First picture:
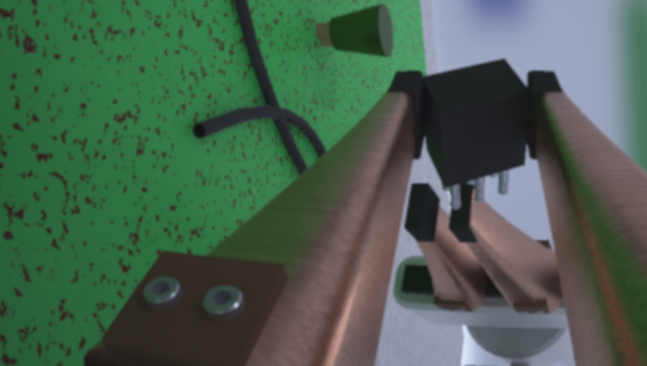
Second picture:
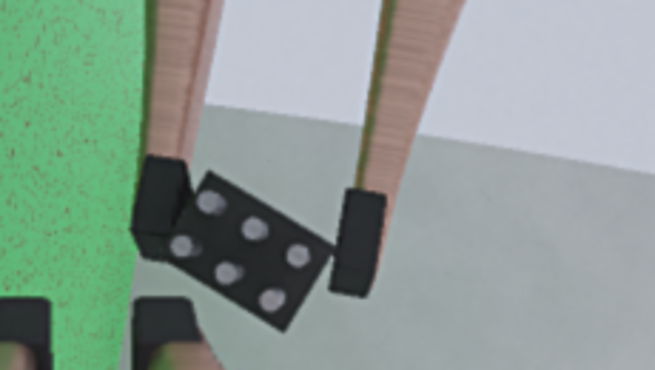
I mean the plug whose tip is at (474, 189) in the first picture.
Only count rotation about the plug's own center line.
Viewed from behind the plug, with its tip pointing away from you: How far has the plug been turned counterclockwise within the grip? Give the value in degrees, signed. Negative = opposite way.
21
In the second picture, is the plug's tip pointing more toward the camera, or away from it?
Toward
